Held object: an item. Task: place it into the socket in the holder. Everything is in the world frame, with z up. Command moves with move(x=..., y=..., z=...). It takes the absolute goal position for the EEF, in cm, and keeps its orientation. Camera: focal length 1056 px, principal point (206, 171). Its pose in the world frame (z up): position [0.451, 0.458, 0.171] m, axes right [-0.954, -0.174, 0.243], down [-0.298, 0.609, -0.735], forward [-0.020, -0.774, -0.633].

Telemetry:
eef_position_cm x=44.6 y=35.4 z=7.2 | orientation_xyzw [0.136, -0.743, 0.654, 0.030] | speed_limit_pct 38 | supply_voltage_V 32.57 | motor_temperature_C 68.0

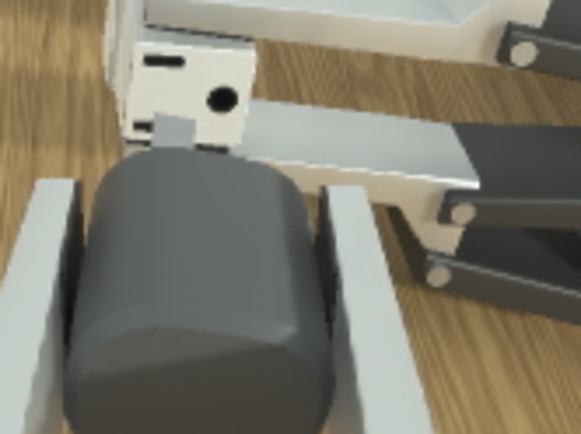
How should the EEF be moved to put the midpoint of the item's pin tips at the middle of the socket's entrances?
move(x=45.1, y=33.8, z=7.2)

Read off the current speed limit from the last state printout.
38%
